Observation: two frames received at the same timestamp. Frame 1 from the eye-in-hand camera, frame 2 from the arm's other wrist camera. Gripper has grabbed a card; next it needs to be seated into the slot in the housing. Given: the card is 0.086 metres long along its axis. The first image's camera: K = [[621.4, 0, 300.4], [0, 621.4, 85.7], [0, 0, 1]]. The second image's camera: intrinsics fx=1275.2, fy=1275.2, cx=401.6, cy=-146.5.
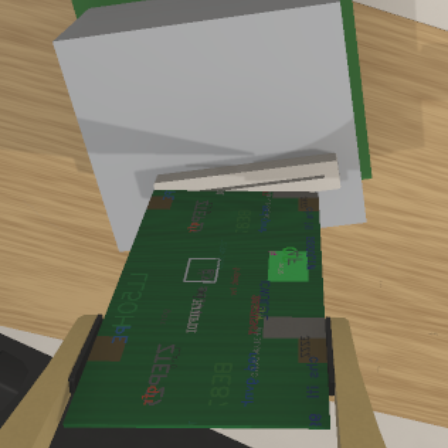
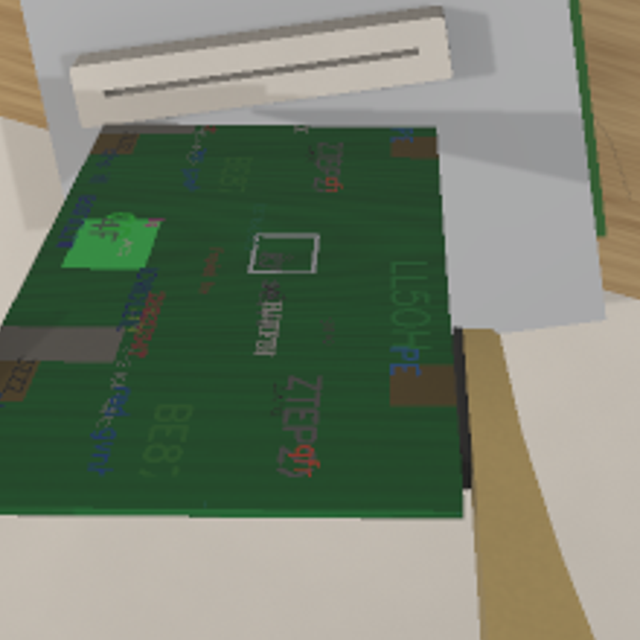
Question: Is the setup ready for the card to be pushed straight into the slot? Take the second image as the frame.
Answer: Not yet. Turn the card 9.0° anticlockwise, as seen from its rear end. Shift the card 3.7 mm to the left and 4.1 mm nearer to the camera. Then guide it straight in.
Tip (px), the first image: (236, 191)
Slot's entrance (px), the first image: (247, 186)
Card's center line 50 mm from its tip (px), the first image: (218, 300)
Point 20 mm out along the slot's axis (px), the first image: (242, 220)
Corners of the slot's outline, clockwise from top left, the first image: (173, 193), (321, 175), (321, 178), (174, 196)
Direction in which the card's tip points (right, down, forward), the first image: [0.00, -0.40, 0.92]
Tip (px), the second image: (270, 127)
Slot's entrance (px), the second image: (260, 72)
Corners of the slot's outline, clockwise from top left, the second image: (109, 90), (412, 48), (413, 55), (110, 96)
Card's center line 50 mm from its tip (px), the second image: (232, 302)
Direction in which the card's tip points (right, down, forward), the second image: [-0.01, -0.23, 0.97]
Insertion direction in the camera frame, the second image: [-0.01, -0.23, 0.97]
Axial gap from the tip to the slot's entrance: 11.0 mm
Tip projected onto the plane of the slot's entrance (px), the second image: (276, 99)
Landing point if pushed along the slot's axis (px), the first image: (239, 174)
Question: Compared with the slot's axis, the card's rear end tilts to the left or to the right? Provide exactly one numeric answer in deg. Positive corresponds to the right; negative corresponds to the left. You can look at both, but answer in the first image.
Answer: 0.0
